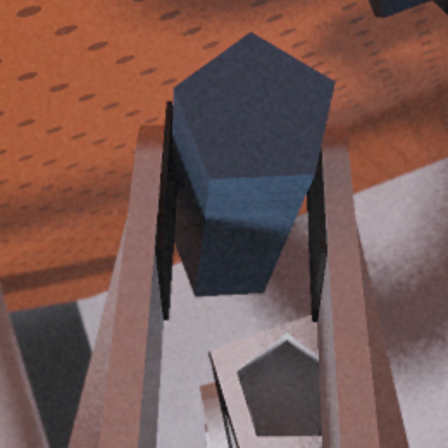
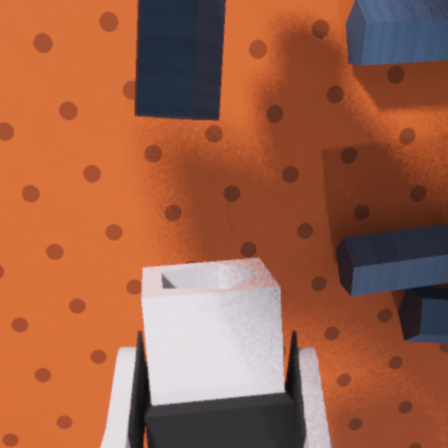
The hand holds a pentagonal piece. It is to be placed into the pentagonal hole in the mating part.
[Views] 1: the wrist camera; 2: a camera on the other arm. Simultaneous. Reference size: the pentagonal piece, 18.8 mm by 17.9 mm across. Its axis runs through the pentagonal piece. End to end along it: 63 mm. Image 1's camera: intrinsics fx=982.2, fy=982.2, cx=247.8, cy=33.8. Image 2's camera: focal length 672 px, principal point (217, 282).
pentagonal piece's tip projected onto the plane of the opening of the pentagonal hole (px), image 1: (234, 272)
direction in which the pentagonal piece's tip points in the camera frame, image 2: [-0.06, 0.98, 0.21]
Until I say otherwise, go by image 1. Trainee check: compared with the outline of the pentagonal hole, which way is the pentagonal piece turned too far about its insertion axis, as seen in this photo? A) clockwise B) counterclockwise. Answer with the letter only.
B
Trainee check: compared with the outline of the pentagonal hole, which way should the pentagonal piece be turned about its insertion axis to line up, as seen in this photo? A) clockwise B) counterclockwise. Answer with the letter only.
A
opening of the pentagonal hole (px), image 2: (205, 276)
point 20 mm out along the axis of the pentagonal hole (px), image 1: (288, 385)
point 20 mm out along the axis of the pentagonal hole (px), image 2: (198, 169)
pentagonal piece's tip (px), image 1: (226, 247)
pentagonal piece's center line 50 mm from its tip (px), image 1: (248, 149)
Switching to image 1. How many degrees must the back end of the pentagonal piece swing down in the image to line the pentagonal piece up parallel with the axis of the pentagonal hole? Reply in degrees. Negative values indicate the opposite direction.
+5
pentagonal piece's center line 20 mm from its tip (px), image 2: (177, 17)
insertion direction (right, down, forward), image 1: [0.03, 0.37, 0.93]
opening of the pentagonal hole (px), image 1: (288, 389)
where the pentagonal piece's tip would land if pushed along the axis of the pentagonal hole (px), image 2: (183, 251)
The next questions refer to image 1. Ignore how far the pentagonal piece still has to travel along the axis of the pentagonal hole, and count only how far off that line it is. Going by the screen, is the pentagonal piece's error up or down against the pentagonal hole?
The error is up on the screen.
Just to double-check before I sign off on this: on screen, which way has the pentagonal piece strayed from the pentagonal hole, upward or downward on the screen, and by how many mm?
Upward, 22 mm
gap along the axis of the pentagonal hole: 29 mm
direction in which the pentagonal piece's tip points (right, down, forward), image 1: [-0.07, 0.44, 0.89]
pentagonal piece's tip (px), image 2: (173, 117)
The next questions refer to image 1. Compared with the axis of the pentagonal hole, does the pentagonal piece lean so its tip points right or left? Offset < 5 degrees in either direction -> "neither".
left
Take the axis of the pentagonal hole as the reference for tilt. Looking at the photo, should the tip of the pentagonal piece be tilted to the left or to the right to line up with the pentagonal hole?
To the right.
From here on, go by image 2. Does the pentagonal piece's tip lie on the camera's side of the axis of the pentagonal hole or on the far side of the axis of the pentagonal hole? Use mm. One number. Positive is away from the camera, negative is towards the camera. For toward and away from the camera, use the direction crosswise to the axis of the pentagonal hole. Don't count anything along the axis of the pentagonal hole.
+24
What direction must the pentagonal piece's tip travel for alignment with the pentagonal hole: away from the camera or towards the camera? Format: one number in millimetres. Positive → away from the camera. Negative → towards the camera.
-24
